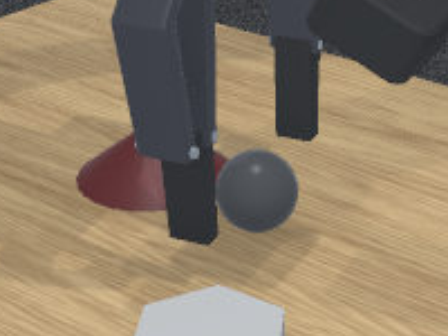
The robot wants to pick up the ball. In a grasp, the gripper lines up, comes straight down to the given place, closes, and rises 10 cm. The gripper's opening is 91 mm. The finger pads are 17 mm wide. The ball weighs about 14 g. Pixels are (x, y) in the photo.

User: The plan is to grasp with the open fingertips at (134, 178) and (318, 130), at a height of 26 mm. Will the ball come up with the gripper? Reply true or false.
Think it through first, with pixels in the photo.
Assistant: Way in: clear.
The fingers overlap it by 3 mm from their tips.
They only catch its edge, so the first finger pushes it aside.
Answer: false
